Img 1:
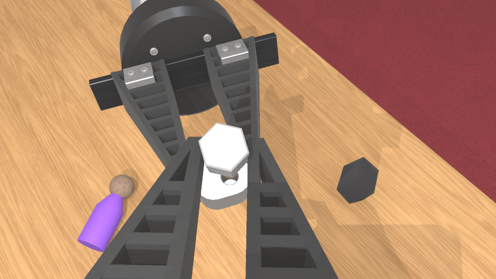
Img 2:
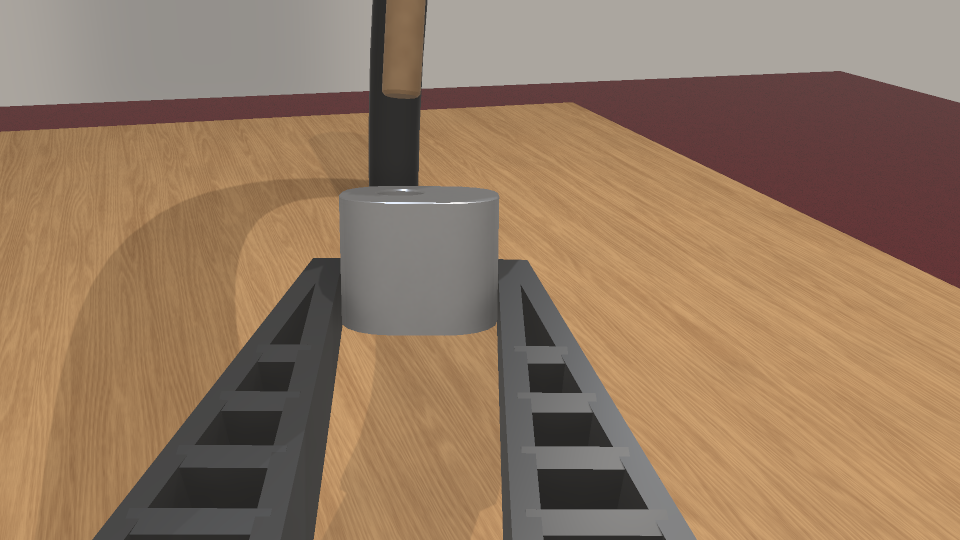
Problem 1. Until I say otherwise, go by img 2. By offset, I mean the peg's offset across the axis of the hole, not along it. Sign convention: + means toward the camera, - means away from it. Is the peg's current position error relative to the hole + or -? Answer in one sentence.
The error is -.
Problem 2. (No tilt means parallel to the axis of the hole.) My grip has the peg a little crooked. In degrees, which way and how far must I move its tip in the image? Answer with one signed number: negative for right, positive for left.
-3°
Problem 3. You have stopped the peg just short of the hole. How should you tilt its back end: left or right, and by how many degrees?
Left, 3°
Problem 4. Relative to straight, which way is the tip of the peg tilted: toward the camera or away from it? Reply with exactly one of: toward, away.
toward
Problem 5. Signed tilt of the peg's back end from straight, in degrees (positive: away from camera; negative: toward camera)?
+10°
